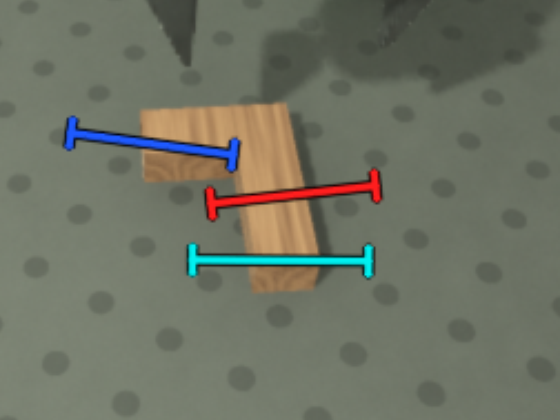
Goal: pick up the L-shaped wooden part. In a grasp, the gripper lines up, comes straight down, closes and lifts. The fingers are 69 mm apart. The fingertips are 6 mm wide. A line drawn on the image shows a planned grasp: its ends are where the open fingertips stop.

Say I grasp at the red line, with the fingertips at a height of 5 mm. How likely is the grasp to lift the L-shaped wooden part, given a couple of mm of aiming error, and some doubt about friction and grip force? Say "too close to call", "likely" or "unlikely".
likely
